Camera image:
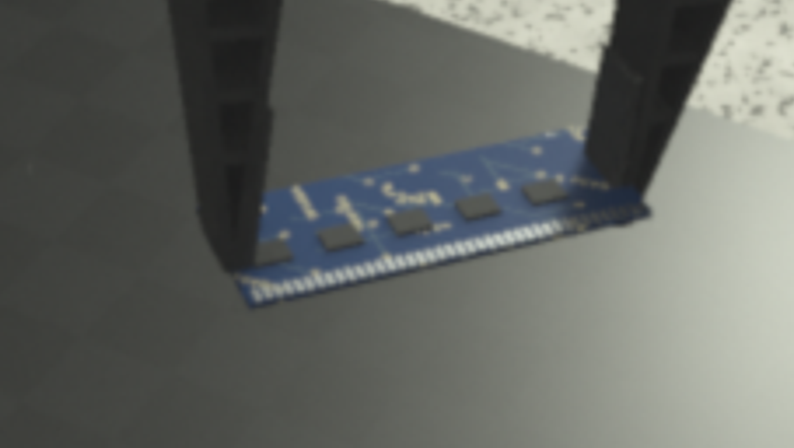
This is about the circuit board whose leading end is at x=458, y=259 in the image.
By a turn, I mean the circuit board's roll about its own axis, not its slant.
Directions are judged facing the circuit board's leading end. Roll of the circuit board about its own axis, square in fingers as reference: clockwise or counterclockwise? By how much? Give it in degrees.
counterclockwise, 7.2 degrees

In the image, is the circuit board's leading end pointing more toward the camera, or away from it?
toward

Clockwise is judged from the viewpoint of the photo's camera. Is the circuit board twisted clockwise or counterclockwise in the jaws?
counterclockwise
